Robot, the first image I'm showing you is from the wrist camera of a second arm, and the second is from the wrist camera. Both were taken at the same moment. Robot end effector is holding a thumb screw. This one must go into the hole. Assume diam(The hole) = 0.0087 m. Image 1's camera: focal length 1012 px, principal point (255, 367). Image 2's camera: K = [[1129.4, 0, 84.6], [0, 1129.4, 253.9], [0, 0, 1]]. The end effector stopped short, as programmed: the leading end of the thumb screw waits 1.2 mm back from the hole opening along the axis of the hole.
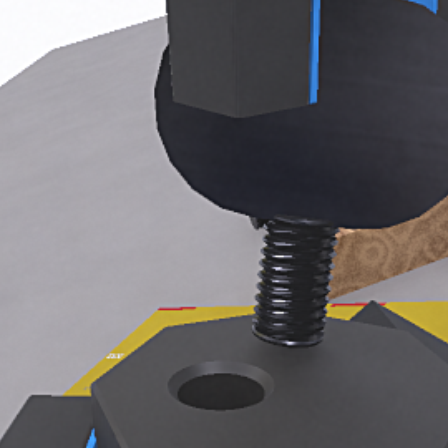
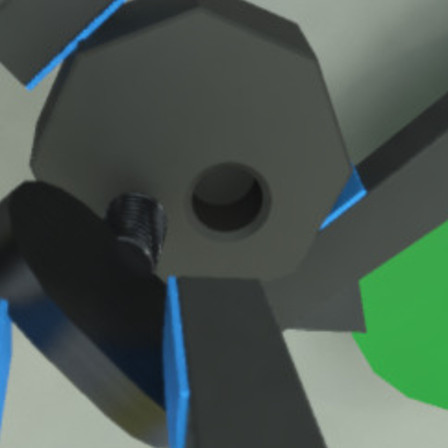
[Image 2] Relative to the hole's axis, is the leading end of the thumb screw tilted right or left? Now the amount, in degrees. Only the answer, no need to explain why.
right, 8°

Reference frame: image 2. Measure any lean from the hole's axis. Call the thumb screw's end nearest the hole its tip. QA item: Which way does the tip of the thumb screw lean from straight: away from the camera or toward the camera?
The tip leans 2° away from the camera.

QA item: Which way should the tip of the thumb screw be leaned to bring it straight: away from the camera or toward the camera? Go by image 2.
The tip should be leaned 2° toward the camera.

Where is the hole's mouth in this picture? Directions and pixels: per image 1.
(221, 384)

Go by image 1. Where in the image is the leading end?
(287, 335)

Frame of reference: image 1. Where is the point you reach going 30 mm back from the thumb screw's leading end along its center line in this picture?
(326, 44)

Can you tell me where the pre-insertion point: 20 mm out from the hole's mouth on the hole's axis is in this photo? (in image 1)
(218, 188)

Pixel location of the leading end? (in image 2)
(135, 220)

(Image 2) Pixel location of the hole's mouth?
(227, 203)

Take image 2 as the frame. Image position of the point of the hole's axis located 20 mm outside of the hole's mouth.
(245, 278)

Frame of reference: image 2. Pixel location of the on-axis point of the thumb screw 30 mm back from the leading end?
(96, 342)

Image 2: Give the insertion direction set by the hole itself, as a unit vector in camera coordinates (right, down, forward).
[0.02, -0.44, 0.90]

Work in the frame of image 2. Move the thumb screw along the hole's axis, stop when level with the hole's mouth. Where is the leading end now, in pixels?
(135, 216)

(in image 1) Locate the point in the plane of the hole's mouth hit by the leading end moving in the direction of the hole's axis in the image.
(286, 345)

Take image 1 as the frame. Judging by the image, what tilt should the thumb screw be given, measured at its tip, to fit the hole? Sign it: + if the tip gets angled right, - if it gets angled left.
6°

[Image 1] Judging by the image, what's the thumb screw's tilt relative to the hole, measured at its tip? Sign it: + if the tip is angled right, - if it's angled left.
-6°

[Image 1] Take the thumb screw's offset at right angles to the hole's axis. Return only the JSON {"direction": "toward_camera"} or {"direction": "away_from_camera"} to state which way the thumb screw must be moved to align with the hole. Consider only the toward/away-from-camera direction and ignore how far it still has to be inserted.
{"direction": "toward_camera"}

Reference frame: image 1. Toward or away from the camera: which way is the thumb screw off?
Away from the camera
